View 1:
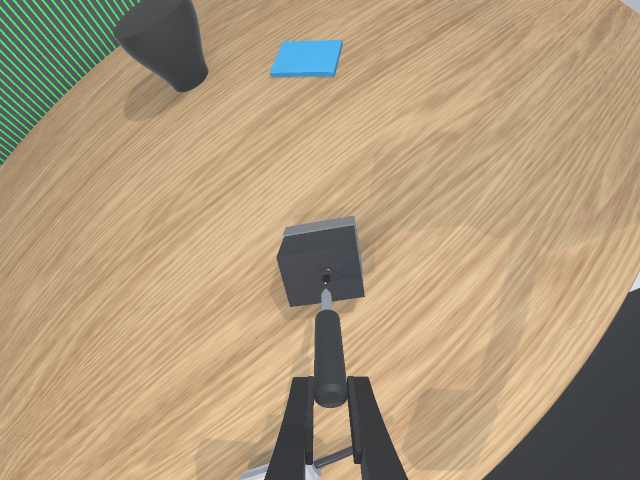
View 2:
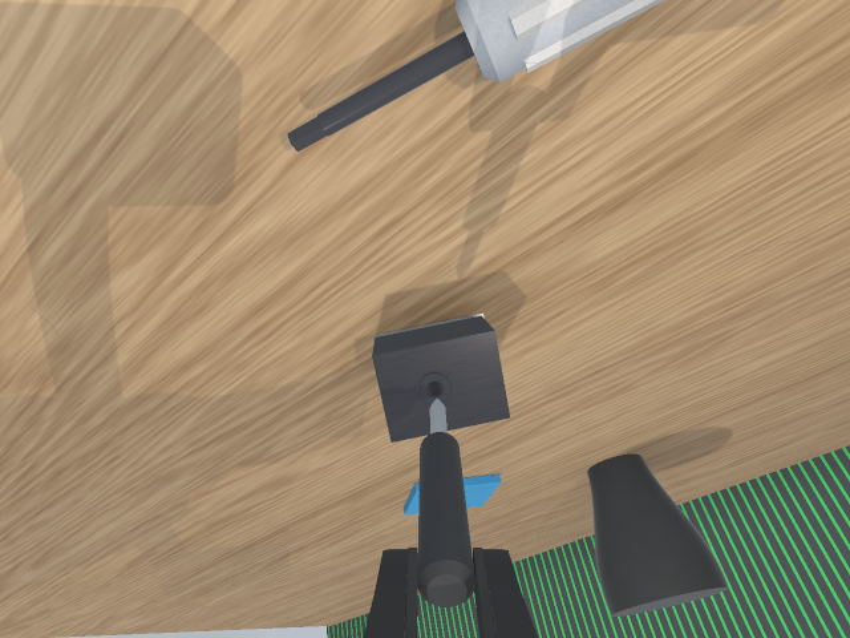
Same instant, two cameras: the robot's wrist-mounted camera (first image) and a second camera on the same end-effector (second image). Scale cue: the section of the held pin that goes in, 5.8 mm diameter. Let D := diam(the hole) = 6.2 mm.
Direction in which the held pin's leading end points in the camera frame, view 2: [0.00, -0.28, 0.96]
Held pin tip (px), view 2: [437, 399]
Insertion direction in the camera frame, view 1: [0.05, -0.38, 0.92]

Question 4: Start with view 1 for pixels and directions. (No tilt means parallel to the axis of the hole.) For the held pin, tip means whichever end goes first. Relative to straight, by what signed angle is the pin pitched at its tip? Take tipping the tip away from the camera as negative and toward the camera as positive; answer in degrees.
-6°

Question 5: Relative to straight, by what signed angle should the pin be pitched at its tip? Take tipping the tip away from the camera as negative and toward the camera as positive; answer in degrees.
+6°

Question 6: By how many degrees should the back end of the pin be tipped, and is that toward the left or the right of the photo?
3°, toward the left.

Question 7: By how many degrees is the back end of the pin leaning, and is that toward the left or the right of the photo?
3°, toward the right.
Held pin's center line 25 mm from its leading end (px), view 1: [326, 308]
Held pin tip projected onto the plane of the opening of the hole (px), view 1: [326, 279]

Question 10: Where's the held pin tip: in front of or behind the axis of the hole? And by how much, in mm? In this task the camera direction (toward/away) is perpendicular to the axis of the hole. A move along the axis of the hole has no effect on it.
0 mm
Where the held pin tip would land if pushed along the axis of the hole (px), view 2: [434, 389]
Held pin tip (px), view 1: [325, 289]
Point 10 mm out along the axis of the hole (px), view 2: [436, 397]
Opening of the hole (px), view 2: [435, 389]
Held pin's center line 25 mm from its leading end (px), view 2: [438, 430]
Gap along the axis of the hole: 12 mm
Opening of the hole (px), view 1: [326, 278]

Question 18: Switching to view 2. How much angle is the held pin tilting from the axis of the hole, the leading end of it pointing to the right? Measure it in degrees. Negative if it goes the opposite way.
4

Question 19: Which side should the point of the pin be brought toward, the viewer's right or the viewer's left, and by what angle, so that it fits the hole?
The viewer's left, 4°

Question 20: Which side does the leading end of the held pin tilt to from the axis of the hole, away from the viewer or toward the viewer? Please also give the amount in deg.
Toward, 5°
